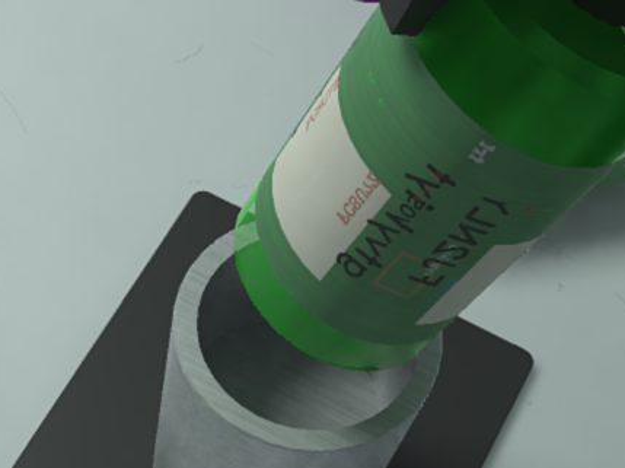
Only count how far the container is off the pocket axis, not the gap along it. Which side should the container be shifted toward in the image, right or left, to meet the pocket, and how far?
Left, 1.2 mm

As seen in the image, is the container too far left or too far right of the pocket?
Too far right

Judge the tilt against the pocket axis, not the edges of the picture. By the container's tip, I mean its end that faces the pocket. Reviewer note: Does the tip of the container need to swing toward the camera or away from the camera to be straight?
The tip needs to swing 9° away from the camera.

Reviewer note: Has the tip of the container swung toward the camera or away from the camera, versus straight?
The tip has swung 9° toward the camera.

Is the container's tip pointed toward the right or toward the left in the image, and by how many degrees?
Toward the left, 15°

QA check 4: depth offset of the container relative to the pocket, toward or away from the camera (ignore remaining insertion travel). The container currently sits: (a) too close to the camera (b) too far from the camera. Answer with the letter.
b

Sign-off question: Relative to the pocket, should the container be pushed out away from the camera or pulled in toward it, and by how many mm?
In toward the camera, 4.4 mm

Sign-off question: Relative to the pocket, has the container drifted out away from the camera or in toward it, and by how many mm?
Out away from the camera, 4.4 mm
